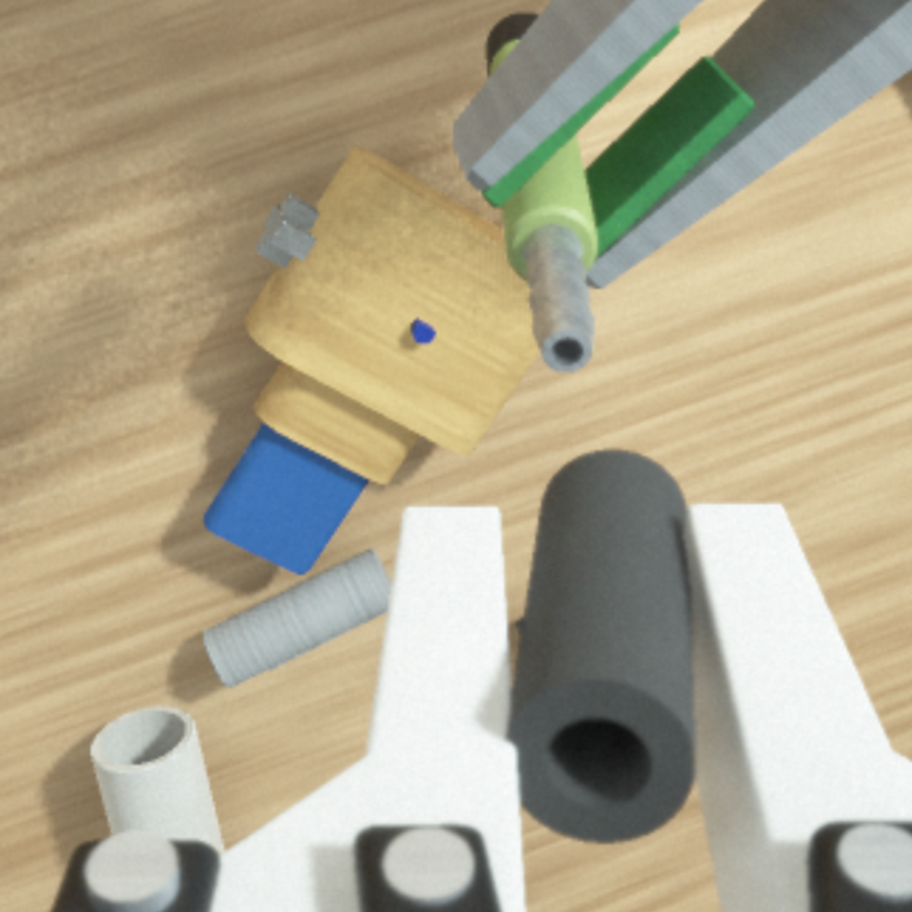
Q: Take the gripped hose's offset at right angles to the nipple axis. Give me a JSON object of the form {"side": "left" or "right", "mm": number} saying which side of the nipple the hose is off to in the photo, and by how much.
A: {"side": "right", "mm": 1.7}
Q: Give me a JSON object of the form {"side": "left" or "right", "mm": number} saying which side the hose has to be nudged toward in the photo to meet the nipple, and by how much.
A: {"side": "left", "mm": 1.7}
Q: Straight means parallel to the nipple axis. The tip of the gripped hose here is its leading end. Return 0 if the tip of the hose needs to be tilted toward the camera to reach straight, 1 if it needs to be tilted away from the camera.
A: 0
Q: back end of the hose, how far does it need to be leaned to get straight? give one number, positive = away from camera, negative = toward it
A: +12°
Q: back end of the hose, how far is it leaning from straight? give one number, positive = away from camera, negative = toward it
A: -12°
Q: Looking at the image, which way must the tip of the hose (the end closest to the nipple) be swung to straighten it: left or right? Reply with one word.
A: left
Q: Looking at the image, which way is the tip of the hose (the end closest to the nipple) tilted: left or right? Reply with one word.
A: right
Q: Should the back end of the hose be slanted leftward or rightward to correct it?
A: It should be slanted rightward.
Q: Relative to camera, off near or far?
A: Far
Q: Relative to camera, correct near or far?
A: Near
